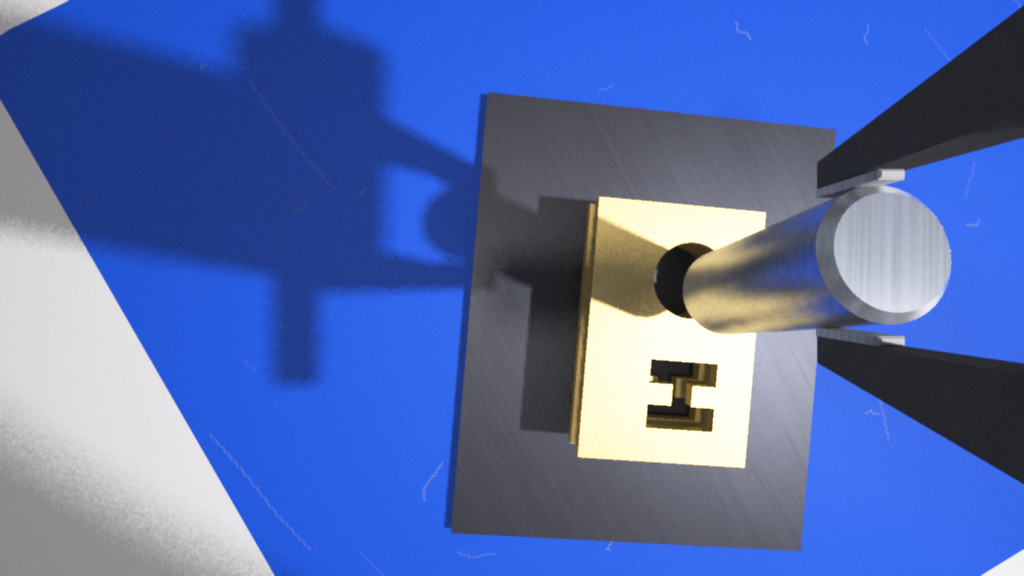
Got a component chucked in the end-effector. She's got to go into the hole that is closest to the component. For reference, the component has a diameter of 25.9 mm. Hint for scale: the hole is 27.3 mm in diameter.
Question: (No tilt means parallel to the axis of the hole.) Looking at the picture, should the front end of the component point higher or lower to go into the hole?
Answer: higher
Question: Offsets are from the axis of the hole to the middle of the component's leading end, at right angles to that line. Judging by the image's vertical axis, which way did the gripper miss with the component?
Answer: Down
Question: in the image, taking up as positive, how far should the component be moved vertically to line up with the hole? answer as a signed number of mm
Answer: +4 mm
